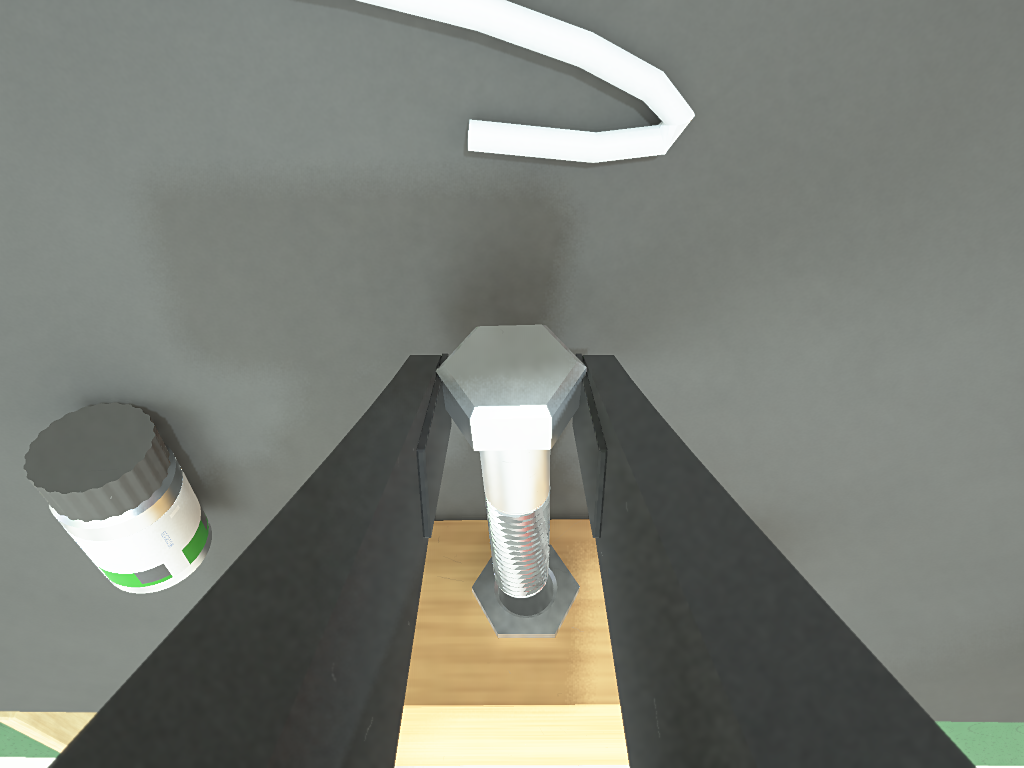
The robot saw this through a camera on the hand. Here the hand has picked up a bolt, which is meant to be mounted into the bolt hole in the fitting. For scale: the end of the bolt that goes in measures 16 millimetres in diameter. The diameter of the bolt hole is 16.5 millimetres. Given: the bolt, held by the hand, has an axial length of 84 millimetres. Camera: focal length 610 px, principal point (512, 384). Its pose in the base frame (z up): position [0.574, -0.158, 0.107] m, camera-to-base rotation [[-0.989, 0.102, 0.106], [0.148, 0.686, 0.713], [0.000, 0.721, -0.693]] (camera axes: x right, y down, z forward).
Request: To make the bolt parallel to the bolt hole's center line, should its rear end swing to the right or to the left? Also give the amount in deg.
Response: 1 degree right
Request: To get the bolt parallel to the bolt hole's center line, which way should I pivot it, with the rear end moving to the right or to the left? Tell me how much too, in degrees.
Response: 1 degree right
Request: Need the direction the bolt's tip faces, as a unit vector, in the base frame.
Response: [0.11, 0.99, 0.00]
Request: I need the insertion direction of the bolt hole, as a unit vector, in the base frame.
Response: [0.13, 0.99, 0.00]
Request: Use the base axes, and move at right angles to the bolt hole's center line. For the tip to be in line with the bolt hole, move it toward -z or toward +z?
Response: +z
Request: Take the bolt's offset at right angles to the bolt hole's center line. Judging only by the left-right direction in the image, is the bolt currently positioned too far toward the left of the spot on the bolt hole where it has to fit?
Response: Yes
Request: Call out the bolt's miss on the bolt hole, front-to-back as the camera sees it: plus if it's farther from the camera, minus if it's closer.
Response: +1.6 mm
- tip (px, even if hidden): (521, 573)
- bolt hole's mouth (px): (525, 586)
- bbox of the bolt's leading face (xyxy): [496, 550, 546, 597]
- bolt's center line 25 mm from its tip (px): (519, 527)
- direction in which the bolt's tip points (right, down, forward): [0.04, 0.69, 0.72]
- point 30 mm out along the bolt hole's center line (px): (525, 533)
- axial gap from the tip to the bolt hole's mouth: 5.4 mm
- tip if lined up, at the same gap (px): (525, 578)
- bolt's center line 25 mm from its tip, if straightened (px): (520, 527)
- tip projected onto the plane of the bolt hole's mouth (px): (521, 581)
